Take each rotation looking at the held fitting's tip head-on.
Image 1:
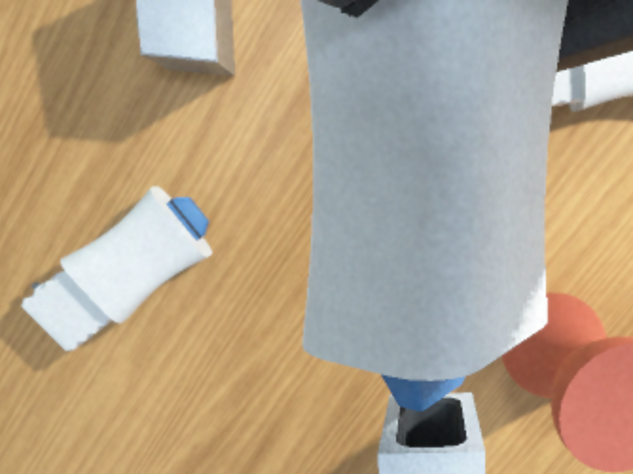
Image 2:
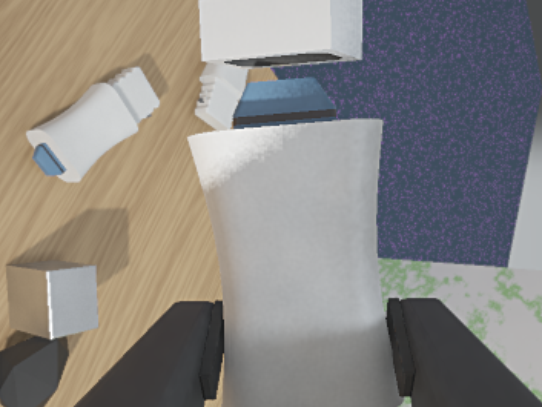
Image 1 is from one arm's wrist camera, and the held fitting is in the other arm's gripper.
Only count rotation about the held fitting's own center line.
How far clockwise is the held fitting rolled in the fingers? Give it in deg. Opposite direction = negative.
-2
